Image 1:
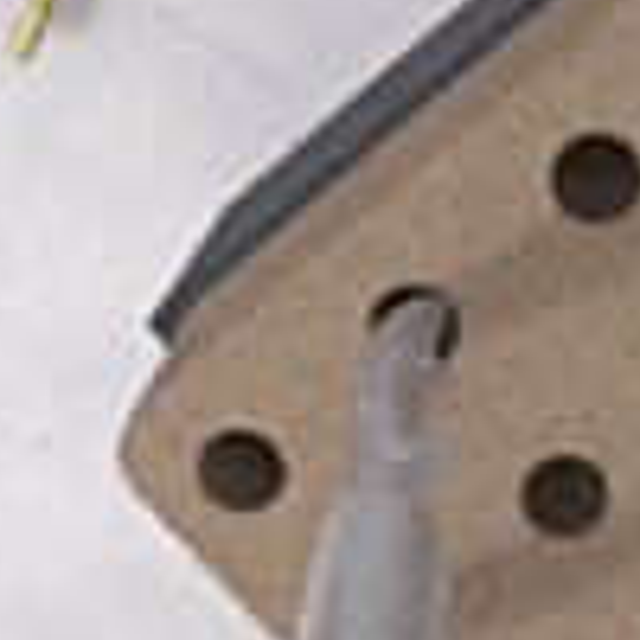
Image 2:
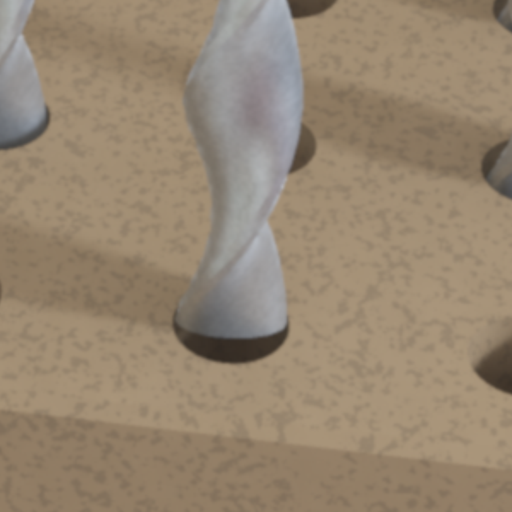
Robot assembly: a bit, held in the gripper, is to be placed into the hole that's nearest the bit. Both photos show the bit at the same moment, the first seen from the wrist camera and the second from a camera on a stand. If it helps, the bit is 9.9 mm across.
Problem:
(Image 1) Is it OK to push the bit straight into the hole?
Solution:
Yes. It's lined up and straight, so guide it straight in.

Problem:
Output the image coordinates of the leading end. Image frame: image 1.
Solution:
[415, 330]

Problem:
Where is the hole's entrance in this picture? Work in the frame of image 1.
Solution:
[414, 329]

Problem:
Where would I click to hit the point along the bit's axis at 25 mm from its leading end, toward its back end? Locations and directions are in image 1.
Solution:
[405, 402]

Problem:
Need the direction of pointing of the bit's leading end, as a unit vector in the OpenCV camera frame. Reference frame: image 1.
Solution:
[-0.01, -0.23, 0.97]

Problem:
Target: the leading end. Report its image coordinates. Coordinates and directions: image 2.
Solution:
[230, 321]

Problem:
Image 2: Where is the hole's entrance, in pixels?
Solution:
[230, 323]

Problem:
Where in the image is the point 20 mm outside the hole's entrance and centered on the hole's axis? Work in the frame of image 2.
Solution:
[240, 148]

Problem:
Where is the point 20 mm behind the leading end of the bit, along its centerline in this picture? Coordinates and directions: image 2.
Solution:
[240, 146]

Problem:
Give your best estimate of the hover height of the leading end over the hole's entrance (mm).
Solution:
0.2

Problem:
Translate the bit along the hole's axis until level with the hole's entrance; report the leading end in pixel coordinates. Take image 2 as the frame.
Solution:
[230, 322]

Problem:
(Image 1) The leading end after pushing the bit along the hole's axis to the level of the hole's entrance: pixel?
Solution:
[415, 330]
